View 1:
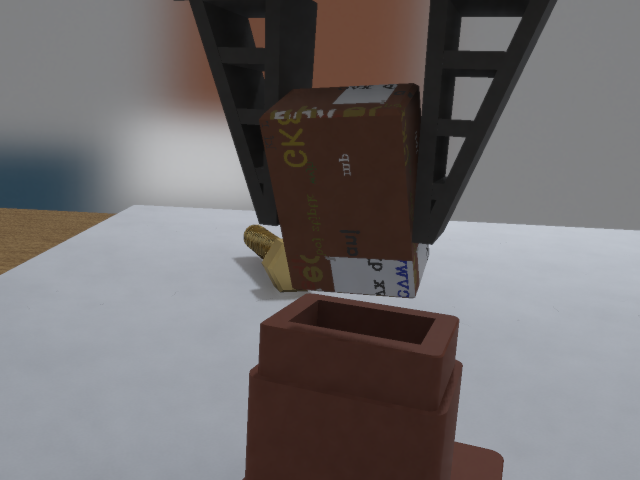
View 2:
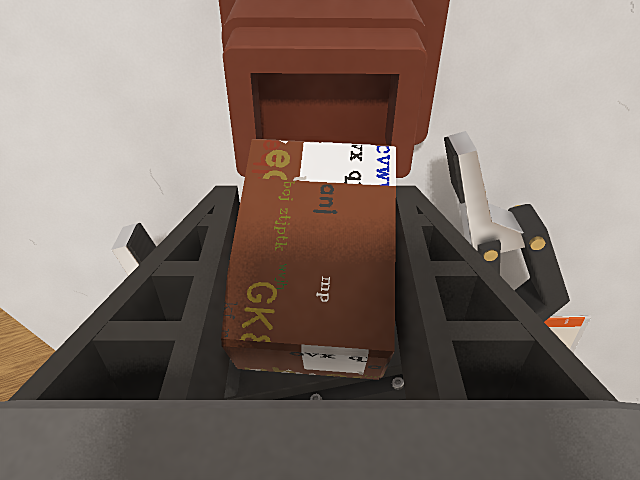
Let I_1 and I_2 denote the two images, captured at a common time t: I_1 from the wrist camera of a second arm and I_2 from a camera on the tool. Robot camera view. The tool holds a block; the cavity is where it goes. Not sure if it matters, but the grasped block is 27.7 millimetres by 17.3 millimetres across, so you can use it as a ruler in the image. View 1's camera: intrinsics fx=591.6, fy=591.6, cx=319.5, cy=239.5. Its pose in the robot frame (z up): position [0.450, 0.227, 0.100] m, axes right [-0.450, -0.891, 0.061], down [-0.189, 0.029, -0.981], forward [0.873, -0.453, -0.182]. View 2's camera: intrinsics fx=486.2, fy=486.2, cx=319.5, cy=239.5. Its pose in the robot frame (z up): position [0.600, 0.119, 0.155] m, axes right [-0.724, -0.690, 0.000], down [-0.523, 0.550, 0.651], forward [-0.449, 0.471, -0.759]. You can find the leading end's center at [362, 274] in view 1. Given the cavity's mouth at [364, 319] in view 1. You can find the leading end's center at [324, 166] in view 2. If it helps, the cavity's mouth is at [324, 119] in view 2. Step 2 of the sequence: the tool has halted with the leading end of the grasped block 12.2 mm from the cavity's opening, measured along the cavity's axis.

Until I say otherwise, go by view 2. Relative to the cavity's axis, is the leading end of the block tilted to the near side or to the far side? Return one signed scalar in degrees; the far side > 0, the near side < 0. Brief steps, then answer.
If it were straight, the block would be seen about 32° from end-on
It's seen about 54° from end-on
Its tail end leans 54 - 32 = 22° to the far side, so its leading end points to the near side
Final answer: -22
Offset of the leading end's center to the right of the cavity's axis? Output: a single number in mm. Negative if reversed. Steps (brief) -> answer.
Leading end at [324, 166], cavity at [324, 119]
Gap along the axis ≈ 12.2 mm
Pushed straight in, it lands at [323, 137]
Its miss has a component of 0.8 px left
Scale that way ≈ 4.46 px/mm
Offset = 0.8 / 4.46 = 0.2 mm
Final answer: -0.2
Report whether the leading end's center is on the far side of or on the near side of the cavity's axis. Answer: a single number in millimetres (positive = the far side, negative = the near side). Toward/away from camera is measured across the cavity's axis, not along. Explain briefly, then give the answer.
View 2: leading end at [324, 166], cavity at [324, 119]
View 1: leading end at [362, 274], cavity at [364, 319]
Let g be the gap along the axis, d the offset away from view 2's camera, and s the offset to the right in view 2
s ≈ -0.2 mm
In view 2 it looks 9.5 mm out along the axis: 0.45 g + 0.89 d = 9.5
In view 1 it looks 10.2 mm out along the axis: 0.95 g - 0.3 d - 0.07 s = 10.2
Solving: g = 12.2 mm, d = 4.5 mm
Final answer: 4.5
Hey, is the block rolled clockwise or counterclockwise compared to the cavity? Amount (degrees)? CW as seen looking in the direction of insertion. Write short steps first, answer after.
Across its leading end, its midline runs from [262, 162] to [386, 169]
Matched to the cavity, that would run from [262, 162] to [386, 169]
So it's rolled about 0°
Final answer: 0°
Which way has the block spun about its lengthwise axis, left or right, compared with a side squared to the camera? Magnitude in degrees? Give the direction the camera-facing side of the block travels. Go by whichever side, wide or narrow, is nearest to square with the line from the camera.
Left, 4°
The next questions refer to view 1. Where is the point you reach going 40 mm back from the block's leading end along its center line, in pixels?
[340, 103]
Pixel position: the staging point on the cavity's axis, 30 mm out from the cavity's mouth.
[374, 195]
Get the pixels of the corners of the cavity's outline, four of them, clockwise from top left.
[288, 321], [318, 299], [435, 318], [420, 344]
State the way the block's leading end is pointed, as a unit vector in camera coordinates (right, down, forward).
[0.14, 0.86, 0.49]
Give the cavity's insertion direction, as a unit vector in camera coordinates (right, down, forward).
[-0.06, 0.98, 0.18]
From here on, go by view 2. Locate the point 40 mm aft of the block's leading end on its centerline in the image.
[306, 357]
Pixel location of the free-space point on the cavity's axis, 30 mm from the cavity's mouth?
[325, 198]
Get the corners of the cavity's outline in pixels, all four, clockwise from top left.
[250, 73], [399, 73], [389, 159], [257, 158]
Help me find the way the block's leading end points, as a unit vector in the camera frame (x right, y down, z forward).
[0.08, -0.88, 0.46]
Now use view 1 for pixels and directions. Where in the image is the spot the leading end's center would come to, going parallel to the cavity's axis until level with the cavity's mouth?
[358, 325]
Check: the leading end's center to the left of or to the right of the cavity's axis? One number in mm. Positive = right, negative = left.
-1.2
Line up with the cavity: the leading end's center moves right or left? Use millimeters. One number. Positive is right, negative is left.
1.2
